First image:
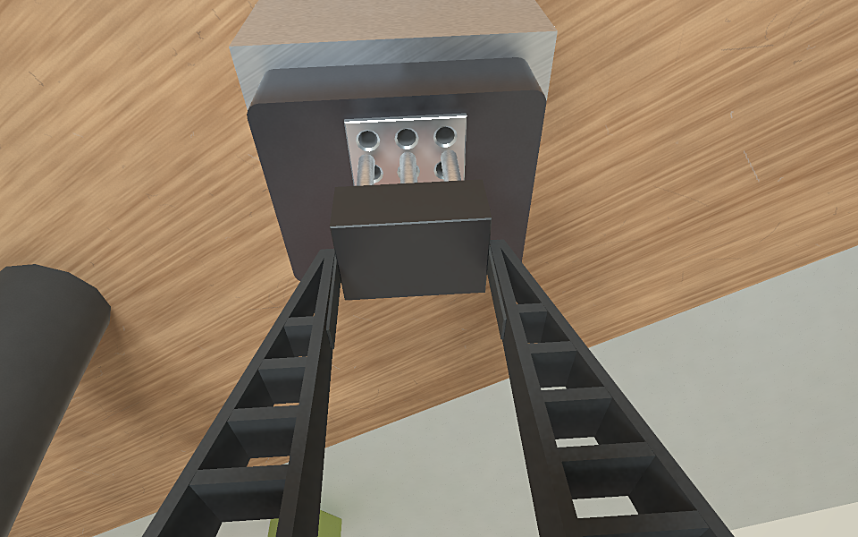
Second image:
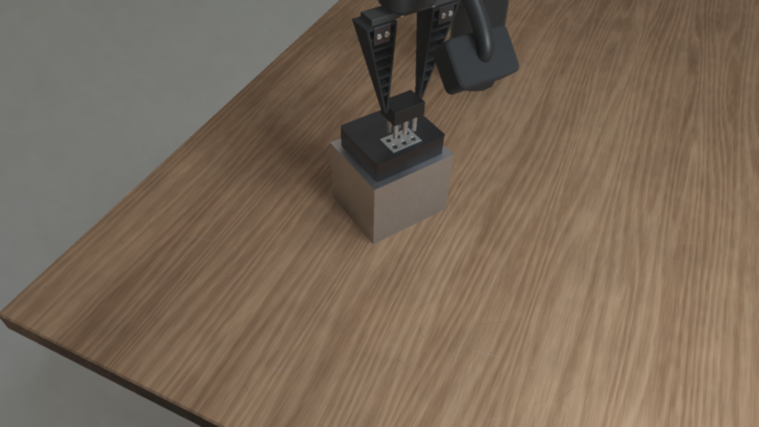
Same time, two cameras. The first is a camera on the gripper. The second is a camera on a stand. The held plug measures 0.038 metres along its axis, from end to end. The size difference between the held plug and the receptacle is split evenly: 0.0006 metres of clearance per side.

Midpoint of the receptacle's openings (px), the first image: (407, 155)
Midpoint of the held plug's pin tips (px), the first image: (408, 176)
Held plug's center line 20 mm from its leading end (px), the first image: (410, 217)
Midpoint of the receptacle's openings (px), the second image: (400, 139)
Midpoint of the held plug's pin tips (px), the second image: (401, 130)
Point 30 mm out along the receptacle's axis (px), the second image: (402, 116)
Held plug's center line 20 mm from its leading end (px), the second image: (402, 115)
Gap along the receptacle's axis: 1.17 cm
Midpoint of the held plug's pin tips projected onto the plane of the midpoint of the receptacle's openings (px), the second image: (400, 139)
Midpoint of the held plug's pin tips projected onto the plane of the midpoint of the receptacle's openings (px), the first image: (407, 155)
